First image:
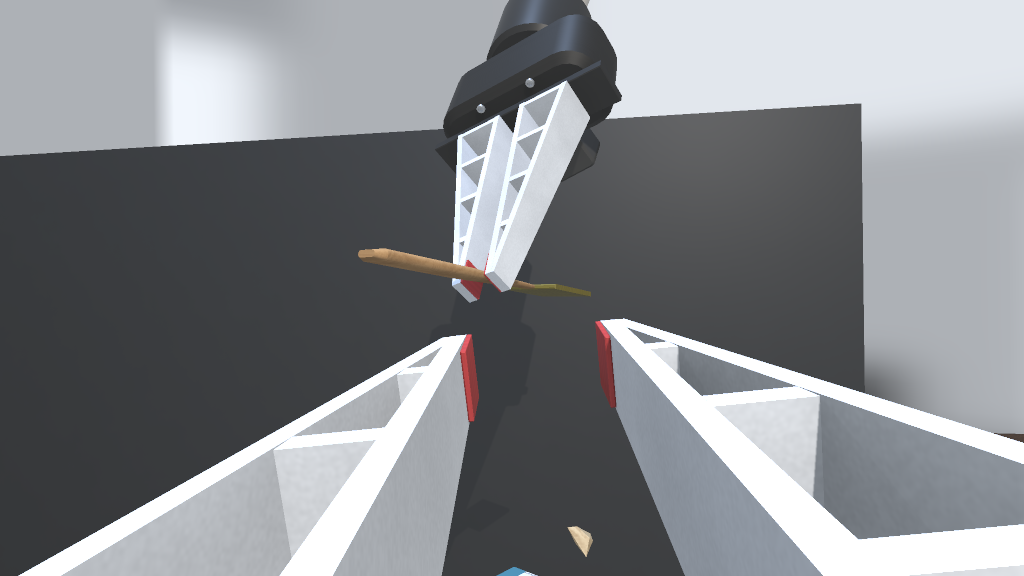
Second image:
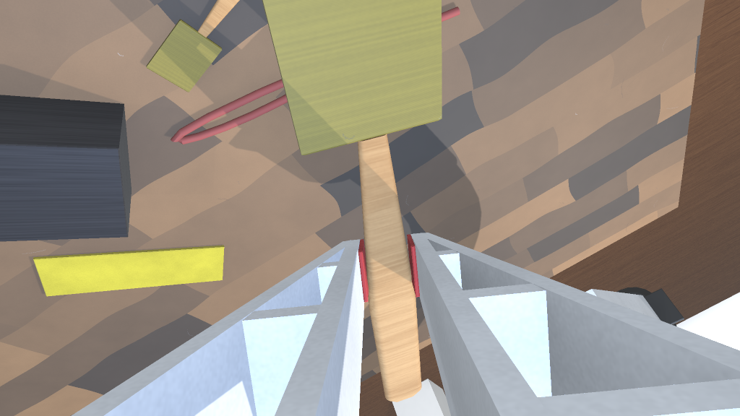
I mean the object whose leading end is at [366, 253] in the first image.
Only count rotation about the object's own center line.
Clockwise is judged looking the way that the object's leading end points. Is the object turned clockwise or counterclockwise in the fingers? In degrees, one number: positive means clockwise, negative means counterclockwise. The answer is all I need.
-15
